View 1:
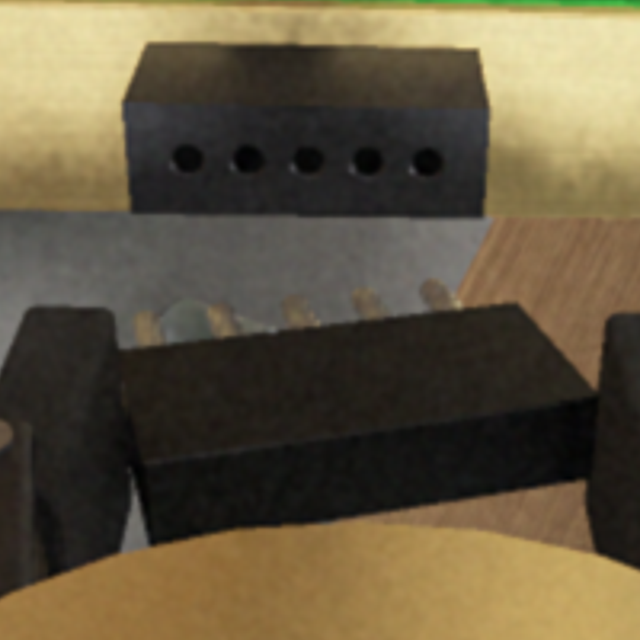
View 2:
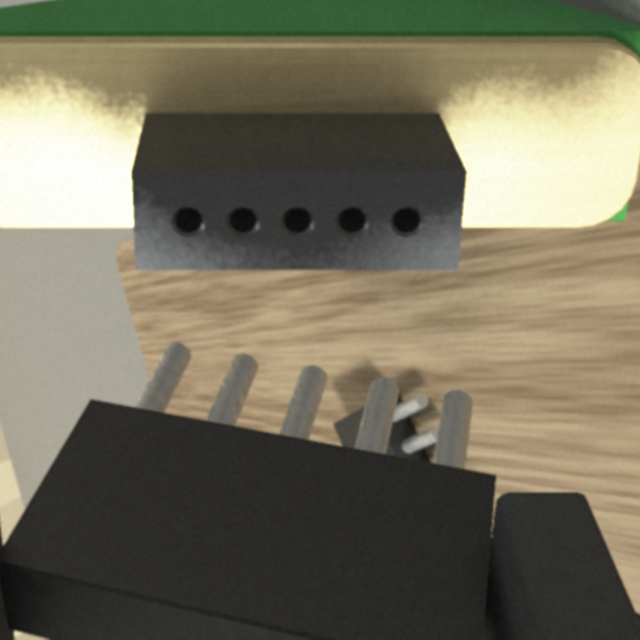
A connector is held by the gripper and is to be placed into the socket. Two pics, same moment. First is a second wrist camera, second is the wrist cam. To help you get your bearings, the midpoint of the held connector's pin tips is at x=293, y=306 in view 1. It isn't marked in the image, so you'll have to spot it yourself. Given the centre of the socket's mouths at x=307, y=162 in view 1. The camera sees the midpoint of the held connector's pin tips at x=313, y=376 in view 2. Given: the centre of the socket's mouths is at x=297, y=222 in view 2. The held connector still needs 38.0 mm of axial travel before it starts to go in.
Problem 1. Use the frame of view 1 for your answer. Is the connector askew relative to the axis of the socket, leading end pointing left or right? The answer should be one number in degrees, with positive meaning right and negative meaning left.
-15
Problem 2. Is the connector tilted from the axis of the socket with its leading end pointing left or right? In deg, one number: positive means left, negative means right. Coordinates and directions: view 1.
15
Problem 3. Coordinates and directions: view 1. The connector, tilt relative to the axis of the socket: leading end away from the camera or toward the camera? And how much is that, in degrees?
away, 7°
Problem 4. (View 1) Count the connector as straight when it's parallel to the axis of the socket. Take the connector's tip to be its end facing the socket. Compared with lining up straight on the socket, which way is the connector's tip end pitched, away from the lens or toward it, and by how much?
Away from the lens, 7°
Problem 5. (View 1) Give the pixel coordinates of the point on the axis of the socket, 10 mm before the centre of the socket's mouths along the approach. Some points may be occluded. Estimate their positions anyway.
x=304, y=195
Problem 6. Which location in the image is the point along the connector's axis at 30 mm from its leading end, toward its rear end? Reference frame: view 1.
x=366, y=441
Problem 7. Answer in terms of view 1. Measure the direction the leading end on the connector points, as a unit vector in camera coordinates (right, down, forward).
[-0.30, -0.42, 0.86]
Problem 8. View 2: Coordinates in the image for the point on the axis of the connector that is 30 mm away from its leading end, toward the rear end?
x=241, y=597
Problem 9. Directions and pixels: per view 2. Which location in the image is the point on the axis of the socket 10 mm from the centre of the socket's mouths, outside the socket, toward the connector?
x=301, y=255
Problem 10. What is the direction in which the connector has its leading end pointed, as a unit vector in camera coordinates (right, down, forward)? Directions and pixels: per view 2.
[0.27, -0.48, 0.84]
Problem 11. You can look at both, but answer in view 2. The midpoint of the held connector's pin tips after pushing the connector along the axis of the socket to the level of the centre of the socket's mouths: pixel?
x=298, y=222
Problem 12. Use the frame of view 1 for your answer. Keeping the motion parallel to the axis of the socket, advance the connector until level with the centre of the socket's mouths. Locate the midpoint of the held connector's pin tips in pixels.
x=307, y=162
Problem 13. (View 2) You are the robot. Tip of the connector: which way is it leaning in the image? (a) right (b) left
a
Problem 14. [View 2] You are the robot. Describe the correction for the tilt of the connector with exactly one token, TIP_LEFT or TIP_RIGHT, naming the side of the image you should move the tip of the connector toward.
TIP_LEFT
